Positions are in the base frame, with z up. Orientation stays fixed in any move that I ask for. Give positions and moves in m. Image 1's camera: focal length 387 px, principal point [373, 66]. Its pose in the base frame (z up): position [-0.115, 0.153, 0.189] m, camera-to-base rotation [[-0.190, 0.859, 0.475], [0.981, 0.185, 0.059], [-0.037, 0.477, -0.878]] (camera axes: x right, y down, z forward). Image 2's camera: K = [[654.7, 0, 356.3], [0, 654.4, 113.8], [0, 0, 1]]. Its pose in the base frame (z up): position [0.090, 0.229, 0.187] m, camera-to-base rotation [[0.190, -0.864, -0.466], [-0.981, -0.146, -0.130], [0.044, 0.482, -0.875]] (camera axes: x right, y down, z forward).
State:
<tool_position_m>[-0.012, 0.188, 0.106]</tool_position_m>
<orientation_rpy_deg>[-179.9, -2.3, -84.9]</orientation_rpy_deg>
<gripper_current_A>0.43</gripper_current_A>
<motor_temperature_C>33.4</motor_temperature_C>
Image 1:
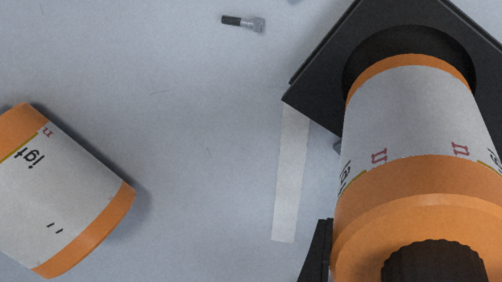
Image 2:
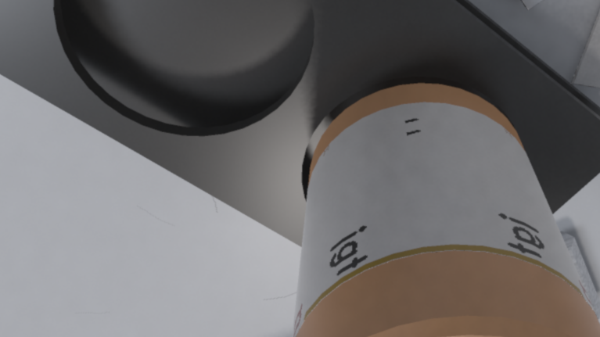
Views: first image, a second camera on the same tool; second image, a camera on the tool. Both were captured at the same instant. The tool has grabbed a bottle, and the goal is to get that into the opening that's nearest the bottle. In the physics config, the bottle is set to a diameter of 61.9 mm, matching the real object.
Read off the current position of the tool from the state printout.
[-0.012, 0.188, 0.106]

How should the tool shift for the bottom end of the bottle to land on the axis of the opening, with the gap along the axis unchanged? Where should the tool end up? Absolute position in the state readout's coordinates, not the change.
[-0.018, 0.187, 0.106]

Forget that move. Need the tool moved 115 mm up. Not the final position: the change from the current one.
[0.000, 0.000, 0.115]
